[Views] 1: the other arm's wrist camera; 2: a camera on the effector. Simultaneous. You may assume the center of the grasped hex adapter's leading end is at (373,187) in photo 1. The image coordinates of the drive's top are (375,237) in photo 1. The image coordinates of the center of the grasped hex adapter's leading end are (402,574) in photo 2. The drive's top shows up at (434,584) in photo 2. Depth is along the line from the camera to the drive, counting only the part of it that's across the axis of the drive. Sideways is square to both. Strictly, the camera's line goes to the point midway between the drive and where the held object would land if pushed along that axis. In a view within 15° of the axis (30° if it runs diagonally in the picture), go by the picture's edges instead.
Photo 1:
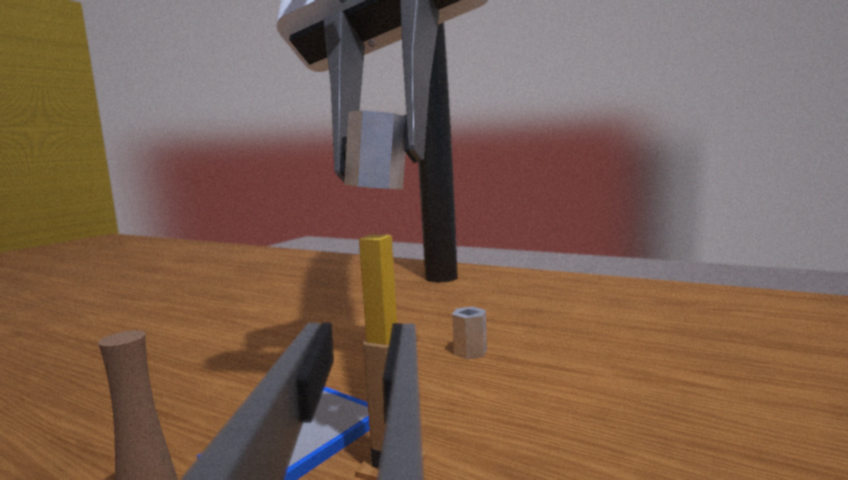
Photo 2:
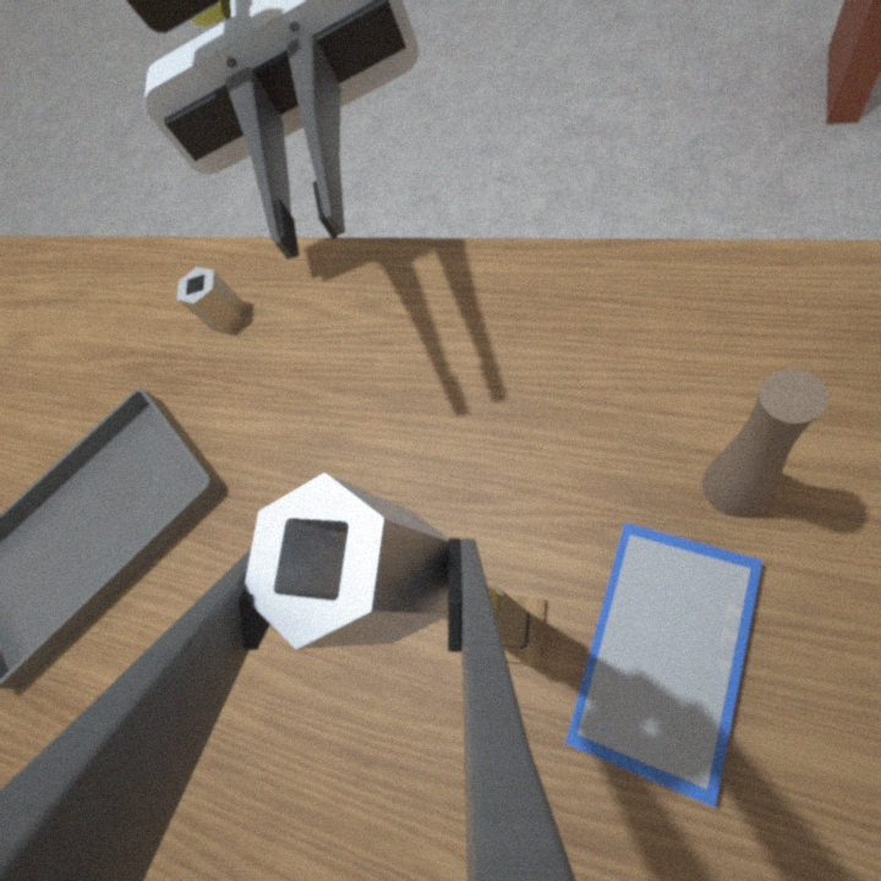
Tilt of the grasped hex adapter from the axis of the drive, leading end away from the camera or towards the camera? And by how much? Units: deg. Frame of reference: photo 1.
2 deg towards
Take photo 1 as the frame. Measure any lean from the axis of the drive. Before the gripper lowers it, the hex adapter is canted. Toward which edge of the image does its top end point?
Right
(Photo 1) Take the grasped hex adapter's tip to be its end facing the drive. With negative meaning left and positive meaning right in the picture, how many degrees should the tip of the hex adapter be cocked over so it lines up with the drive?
8°
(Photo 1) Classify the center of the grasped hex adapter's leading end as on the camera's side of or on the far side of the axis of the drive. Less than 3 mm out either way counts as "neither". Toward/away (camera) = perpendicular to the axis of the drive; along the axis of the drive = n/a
neither
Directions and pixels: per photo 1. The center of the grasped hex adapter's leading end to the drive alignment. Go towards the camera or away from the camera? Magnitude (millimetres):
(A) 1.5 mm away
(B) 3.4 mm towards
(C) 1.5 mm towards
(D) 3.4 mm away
C
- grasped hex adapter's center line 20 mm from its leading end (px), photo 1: (376,146)
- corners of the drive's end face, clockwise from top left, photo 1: (357,239), (371,234), (392,235), (379,240)
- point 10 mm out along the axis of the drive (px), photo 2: (423,577)
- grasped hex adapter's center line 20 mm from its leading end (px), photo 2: (357,566)
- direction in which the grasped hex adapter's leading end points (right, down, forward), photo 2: [0.37, 0.28, 0.88]
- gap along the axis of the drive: 25.2 mm
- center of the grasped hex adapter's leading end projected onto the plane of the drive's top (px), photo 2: (433,591)
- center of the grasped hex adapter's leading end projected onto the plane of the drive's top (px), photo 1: (377,236)
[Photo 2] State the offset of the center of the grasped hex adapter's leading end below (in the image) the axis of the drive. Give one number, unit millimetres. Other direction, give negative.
1.6
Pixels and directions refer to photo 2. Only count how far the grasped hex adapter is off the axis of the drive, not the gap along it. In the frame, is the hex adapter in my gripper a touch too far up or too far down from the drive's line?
down
